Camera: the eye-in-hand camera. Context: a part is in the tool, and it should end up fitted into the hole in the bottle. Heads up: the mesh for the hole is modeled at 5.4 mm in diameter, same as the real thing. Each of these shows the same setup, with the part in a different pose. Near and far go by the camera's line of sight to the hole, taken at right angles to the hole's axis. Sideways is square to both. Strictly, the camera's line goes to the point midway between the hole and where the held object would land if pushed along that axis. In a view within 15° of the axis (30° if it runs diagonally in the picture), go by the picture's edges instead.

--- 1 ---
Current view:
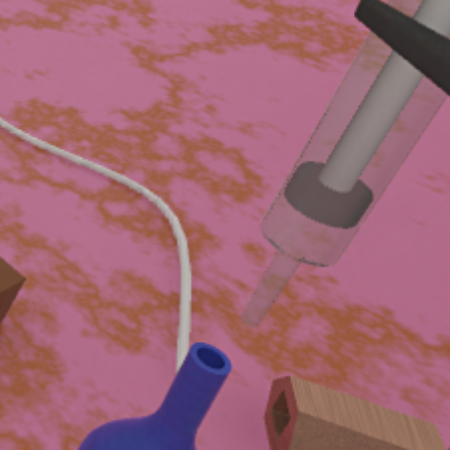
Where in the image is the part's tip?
(249, 321)

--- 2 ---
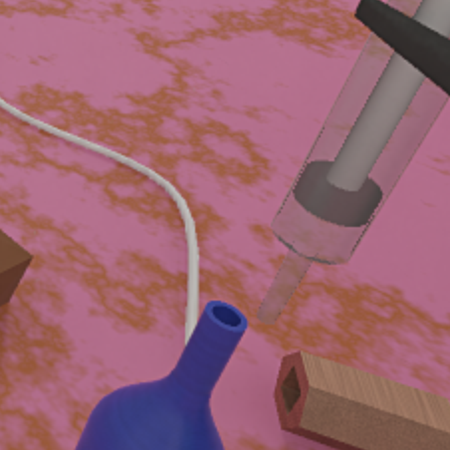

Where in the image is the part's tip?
(265, 318)

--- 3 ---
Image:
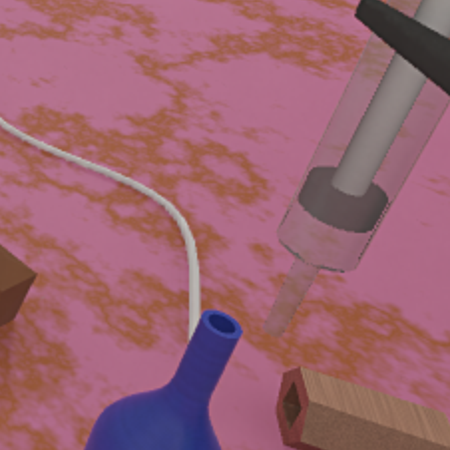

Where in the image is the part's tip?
(272, 330)

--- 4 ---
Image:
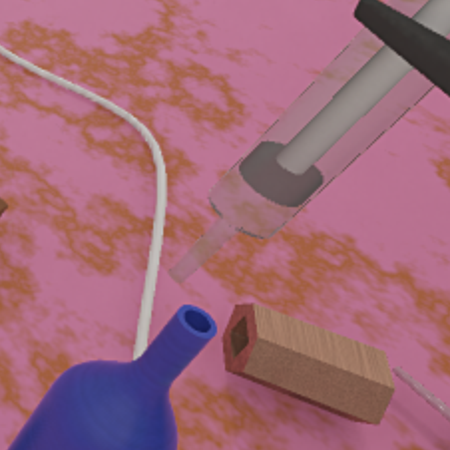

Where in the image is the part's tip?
(175, 276)

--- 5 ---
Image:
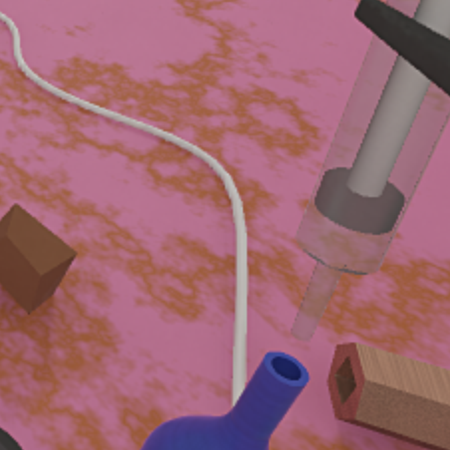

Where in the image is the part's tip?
(300, 335)

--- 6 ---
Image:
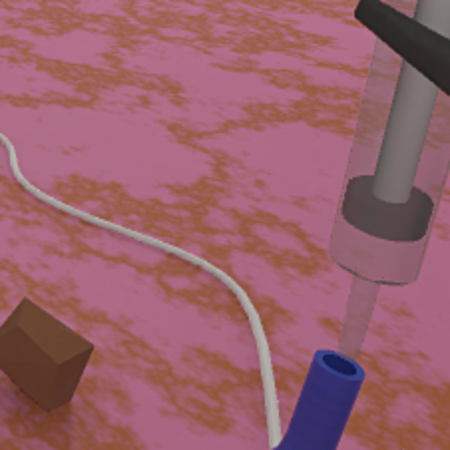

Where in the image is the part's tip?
(347, 355)

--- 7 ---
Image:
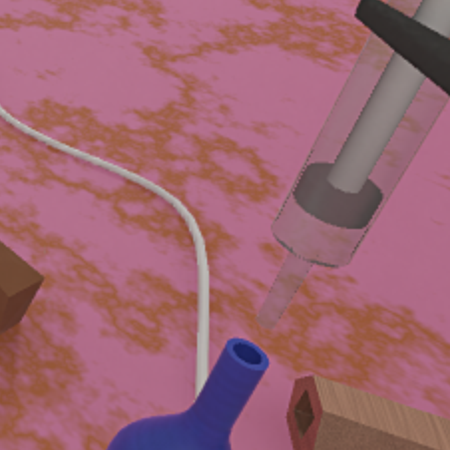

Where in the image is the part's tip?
(265, 322)

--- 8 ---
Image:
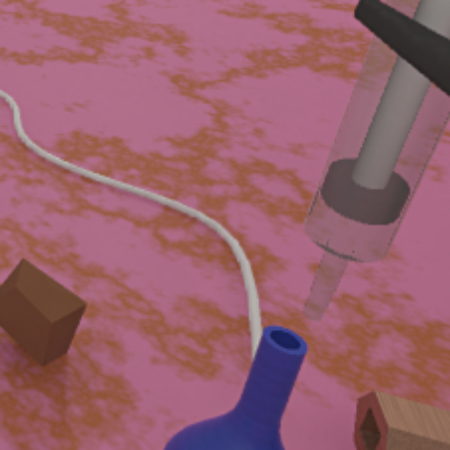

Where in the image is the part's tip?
(312, 314)
